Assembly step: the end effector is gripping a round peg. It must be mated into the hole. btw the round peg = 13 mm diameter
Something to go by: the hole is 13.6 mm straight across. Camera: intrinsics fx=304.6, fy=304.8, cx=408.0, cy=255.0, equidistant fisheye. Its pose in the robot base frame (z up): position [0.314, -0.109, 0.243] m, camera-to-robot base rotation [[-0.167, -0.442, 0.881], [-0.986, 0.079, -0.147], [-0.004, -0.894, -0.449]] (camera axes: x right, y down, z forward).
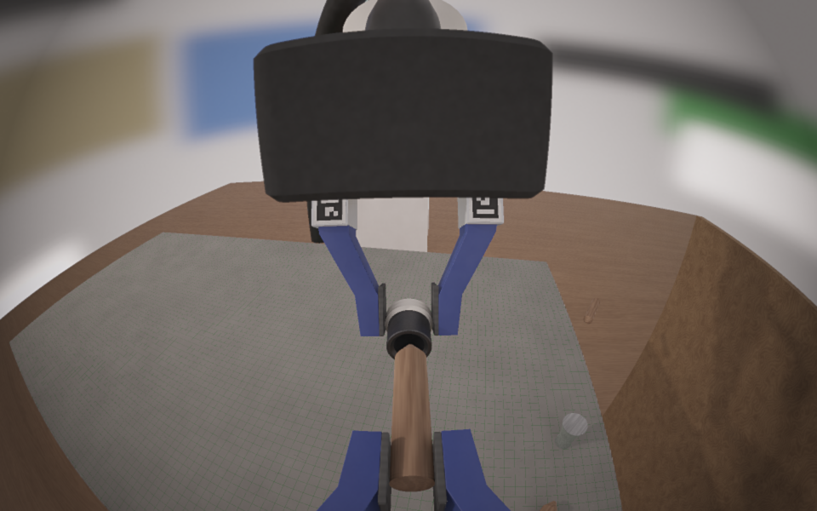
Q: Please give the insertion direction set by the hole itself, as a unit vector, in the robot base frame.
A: [0.99, -0.16, -0.04]

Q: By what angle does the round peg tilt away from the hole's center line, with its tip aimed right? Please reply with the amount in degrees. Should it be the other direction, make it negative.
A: 0

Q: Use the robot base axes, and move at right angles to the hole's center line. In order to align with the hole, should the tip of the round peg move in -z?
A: Yes

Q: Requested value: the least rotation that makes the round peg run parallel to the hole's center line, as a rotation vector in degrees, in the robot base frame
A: [0, 0, 0]

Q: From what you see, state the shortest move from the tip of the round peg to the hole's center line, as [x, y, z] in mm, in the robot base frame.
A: [0.0, 0.6, -1.5]

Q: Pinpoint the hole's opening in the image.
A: (409, 348)

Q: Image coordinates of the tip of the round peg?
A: (410, 346)

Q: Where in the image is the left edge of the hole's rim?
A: (393, 348)

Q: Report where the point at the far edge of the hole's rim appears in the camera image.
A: (409, 359)

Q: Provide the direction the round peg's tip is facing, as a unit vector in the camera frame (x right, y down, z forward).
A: [0.00, -0.41, 0.91]

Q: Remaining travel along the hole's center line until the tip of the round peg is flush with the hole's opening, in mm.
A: 1 mm

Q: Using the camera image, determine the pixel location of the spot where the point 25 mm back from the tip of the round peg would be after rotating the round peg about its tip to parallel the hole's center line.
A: (411, 390)

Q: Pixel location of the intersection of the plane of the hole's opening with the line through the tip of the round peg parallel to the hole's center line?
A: (410, 345)
